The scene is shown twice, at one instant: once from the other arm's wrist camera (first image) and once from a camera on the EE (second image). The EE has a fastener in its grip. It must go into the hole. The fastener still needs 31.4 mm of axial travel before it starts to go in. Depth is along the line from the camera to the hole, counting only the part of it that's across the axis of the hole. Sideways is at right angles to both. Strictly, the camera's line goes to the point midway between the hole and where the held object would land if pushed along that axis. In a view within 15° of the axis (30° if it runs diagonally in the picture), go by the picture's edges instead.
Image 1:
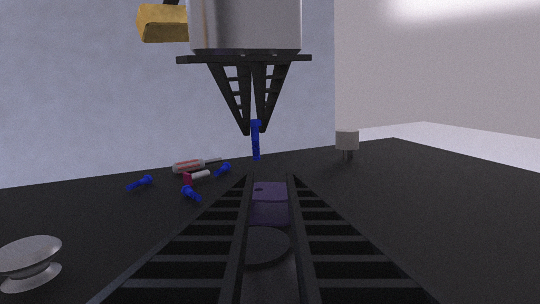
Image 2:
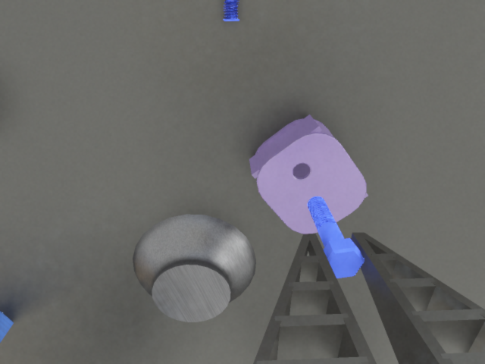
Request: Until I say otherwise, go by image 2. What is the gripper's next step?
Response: It's lined up and straight, so guide it straight in.
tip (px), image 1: (256, 159)
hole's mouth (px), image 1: (258, 189)
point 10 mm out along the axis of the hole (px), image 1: (257, 180)
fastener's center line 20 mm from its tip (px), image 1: (255, 139)
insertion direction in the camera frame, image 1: [0.06, 0.97, 0.24]
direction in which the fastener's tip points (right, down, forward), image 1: [0.05, 0.97, 0.23]
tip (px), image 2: (316, 203)
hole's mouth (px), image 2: (301, 171)
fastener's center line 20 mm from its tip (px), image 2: (328, 230)
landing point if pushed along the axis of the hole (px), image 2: (301, 172)
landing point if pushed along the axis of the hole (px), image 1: (258, 189)
